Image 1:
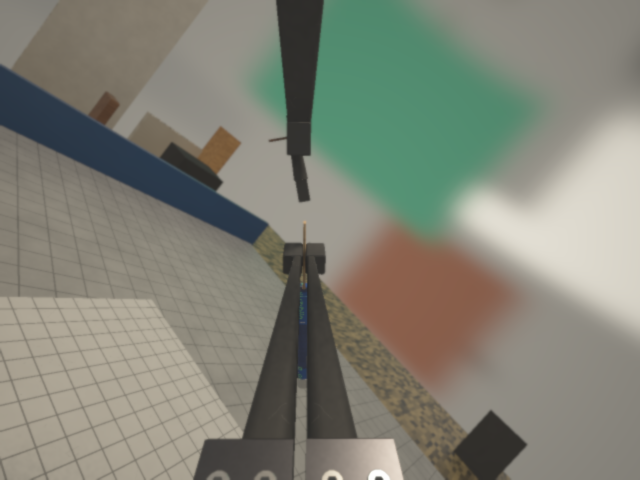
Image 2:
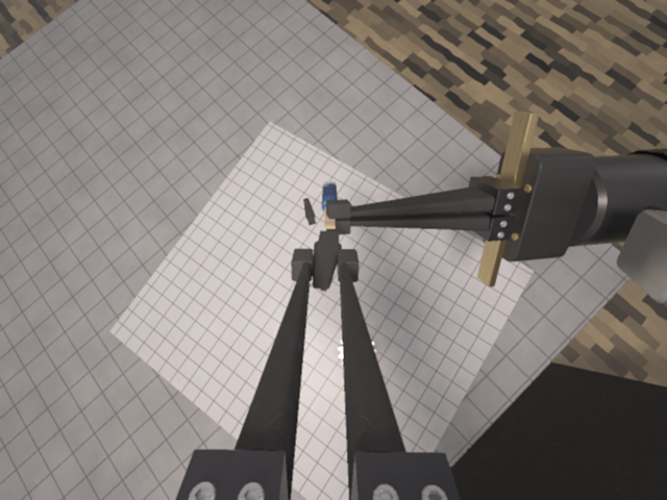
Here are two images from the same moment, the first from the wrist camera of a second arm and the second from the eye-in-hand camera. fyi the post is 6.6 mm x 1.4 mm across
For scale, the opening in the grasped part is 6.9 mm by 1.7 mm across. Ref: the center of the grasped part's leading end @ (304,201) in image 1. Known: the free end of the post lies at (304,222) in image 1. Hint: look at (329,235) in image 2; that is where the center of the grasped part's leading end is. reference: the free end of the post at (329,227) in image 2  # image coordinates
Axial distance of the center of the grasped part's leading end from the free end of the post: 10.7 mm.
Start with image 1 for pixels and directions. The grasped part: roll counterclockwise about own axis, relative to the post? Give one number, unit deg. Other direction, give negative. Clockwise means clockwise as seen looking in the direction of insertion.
-2

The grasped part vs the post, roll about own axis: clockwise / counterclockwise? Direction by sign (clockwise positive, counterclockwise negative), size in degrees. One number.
+2

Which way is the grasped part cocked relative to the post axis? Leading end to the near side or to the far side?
near side

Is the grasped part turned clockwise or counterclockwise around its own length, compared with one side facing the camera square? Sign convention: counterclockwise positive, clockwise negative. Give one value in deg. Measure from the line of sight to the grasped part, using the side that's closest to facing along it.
-2

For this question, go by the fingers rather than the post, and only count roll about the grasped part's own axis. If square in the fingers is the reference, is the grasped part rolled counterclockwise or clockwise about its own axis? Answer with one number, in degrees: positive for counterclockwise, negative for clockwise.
0

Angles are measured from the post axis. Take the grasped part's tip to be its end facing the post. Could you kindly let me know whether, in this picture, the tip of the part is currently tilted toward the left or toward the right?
The tip is tilted toward the right.

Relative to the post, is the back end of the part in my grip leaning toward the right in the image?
No

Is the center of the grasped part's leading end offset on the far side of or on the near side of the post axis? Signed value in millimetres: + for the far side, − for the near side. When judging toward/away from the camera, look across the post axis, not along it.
0

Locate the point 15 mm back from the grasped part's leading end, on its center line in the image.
(299,171)

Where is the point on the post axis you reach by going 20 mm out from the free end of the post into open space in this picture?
(305,182)

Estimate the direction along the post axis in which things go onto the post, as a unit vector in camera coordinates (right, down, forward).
[-0.02, 0.97, 0.22]

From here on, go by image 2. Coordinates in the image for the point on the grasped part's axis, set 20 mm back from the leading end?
(326,256)

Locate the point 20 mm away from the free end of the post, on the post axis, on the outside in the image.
(329,242)

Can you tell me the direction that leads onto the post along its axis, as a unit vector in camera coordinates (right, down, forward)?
[0.00, -0.42, 0.91]

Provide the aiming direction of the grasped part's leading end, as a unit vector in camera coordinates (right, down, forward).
[0.10, -0.57, 0.81]

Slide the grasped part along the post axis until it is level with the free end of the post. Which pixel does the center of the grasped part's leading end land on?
(329,227)

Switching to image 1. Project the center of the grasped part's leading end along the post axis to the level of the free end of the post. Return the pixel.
(304,222)
